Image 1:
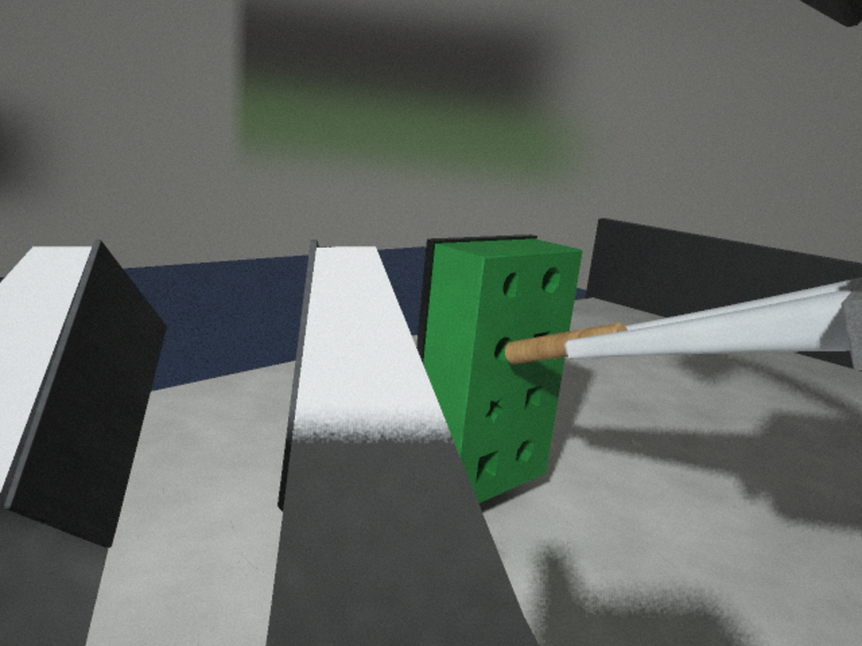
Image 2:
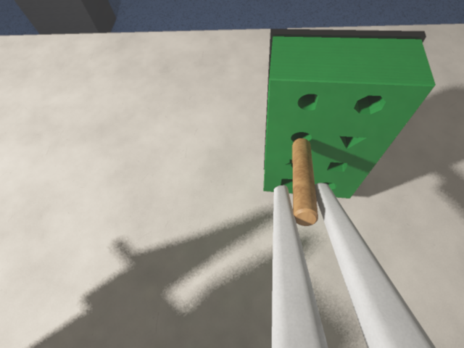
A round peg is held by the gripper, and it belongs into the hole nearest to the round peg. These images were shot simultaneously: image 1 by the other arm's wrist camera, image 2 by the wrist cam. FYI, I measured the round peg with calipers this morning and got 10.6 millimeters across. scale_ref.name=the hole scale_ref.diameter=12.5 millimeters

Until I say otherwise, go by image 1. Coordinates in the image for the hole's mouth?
[503, 349]
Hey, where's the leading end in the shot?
[511, 353]
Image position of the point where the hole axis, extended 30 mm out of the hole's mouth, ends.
[553, 370]
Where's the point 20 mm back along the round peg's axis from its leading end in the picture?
[543, 348]
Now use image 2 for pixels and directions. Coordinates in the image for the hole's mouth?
[301, 138]
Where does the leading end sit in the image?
[301, 145]
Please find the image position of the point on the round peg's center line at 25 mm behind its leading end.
[302, 169]
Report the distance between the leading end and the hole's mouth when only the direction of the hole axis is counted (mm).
5 mm
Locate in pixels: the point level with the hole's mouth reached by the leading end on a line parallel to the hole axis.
[301, 138]
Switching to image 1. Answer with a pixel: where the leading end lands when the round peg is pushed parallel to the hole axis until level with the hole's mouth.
[503, 350]
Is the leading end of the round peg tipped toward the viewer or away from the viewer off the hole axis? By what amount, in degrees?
away, 12°
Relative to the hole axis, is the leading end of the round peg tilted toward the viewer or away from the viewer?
away
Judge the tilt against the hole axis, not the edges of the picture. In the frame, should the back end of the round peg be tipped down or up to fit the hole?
down
